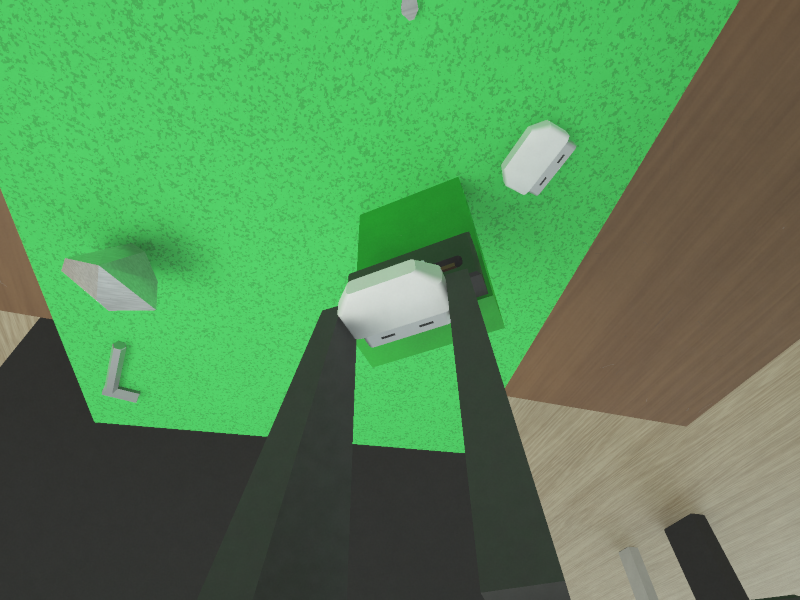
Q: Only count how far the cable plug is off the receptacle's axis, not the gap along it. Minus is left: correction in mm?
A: 13.1 mm
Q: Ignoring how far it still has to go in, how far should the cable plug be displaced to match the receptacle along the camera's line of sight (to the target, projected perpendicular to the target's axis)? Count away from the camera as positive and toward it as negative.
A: +24.0 mm
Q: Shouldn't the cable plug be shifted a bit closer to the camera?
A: No
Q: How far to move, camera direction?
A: 24.0 mm away from the camera.
